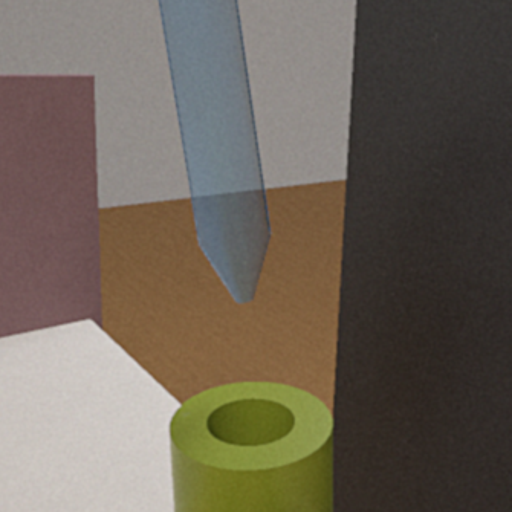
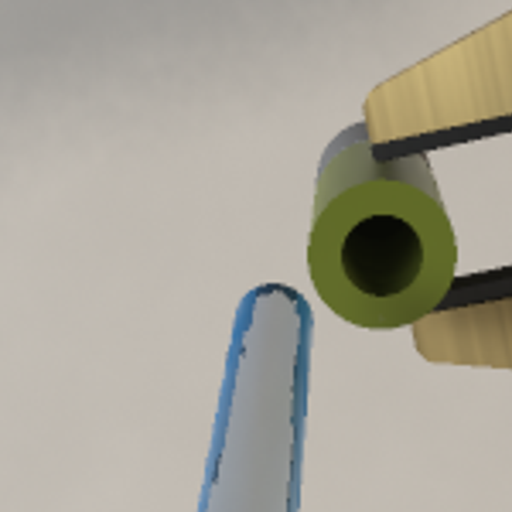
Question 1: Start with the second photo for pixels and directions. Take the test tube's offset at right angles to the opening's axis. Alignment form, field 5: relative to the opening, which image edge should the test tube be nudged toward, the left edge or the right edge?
Right edge
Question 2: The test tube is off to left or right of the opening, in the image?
Left
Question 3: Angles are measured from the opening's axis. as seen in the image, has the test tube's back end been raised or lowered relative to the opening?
it's been lowered.
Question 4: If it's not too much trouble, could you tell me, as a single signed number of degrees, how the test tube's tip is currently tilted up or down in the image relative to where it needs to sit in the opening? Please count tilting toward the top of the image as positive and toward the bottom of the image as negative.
+7°
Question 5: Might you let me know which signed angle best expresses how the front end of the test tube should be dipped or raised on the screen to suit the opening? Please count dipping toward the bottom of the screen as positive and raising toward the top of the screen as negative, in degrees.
+7°
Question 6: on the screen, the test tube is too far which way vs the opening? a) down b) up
a
